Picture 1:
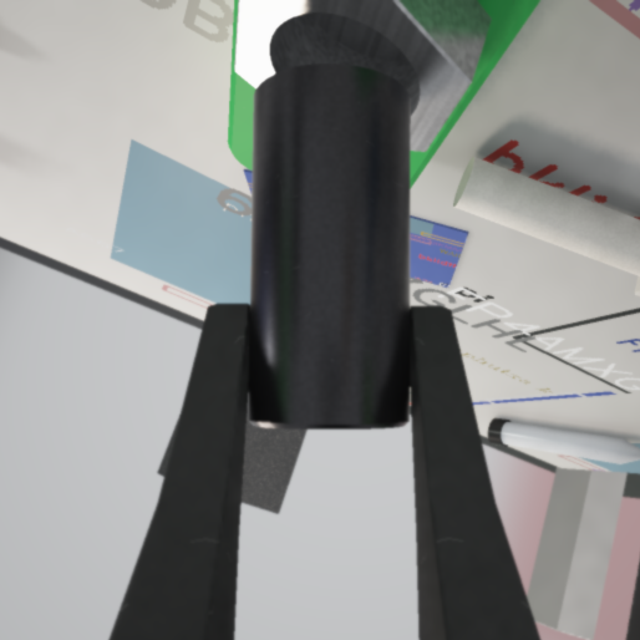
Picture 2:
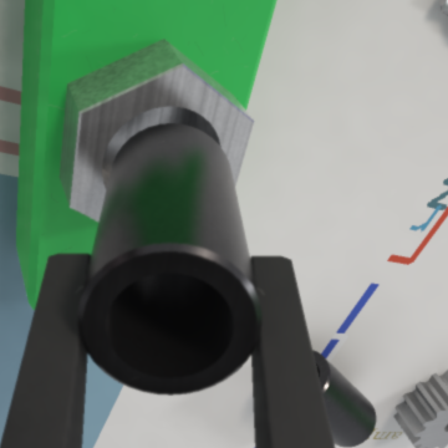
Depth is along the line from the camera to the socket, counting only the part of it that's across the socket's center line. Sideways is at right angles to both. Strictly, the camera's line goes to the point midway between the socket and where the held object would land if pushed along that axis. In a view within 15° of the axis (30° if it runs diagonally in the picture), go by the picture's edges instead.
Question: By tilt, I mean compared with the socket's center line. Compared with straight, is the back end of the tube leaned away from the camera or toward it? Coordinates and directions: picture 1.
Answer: Away from the camera
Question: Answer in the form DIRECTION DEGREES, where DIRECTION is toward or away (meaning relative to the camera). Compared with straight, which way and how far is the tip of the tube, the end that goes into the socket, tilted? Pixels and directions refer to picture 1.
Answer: toward 8
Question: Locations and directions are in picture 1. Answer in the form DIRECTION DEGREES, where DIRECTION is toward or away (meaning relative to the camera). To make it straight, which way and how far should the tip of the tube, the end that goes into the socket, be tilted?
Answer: away 8
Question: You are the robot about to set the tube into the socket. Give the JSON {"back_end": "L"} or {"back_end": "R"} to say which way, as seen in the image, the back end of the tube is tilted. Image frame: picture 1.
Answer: {"back_end": "R"}
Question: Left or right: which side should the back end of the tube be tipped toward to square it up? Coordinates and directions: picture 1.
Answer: Left
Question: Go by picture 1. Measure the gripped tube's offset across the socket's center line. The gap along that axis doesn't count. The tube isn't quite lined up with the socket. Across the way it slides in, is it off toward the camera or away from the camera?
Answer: toward
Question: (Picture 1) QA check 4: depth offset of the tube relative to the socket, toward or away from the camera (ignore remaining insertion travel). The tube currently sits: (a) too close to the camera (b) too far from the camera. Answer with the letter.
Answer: a
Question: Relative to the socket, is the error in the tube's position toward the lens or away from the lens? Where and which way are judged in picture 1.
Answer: Toward the lens
